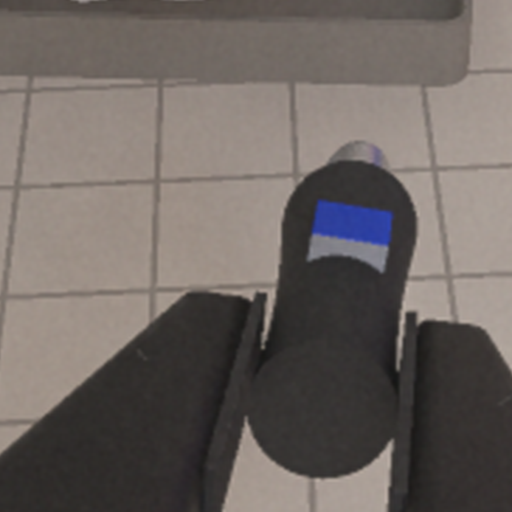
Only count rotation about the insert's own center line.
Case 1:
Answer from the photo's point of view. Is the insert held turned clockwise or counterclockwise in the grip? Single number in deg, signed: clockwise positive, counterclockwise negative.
3
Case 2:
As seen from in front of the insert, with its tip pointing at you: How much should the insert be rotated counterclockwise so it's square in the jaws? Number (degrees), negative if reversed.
-3
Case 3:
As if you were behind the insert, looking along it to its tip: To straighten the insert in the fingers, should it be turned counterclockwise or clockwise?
counterclockwise
